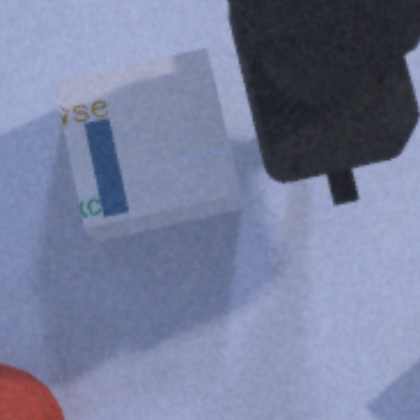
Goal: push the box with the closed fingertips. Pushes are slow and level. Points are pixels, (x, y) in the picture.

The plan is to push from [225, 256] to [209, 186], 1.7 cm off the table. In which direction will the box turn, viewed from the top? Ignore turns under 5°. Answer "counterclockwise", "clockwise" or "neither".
counterclockwise
